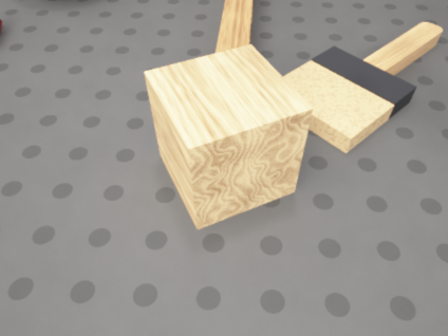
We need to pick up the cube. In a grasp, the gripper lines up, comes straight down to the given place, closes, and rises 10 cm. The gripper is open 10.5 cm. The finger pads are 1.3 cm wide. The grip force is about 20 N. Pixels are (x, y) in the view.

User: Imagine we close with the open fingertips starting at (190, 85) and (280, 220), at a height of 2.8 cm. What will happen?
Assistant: It's held firmly, and lifts cleanly.
